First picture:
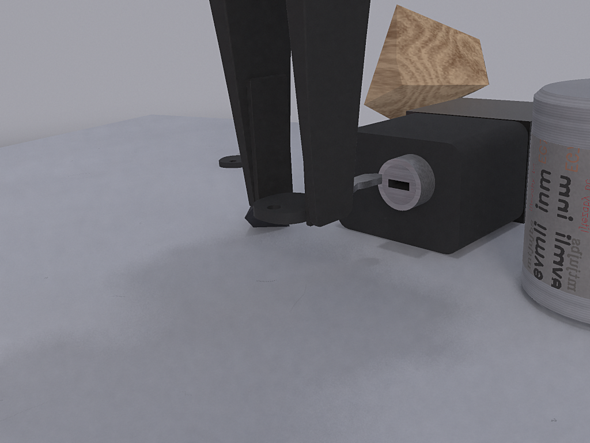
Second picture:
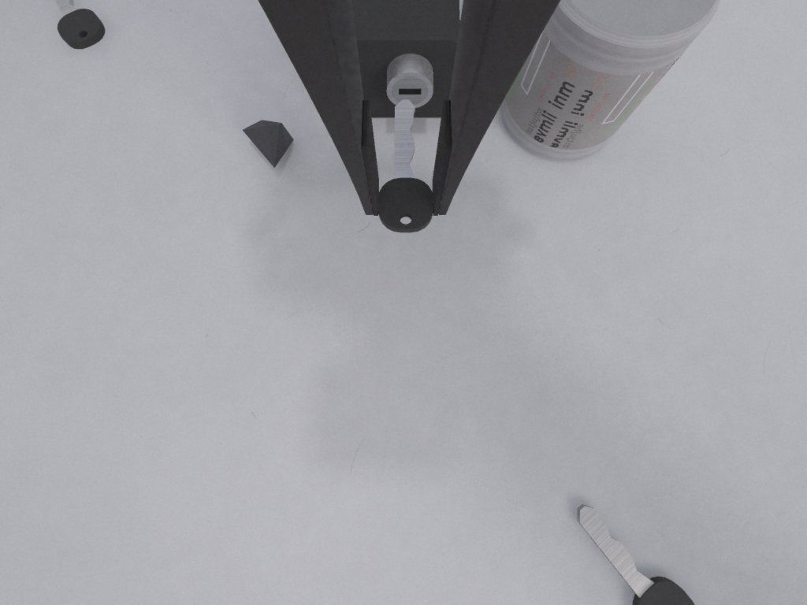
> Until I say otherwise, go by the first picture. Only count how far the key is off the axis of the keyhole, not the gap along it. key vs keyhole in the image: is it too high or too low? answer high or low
high
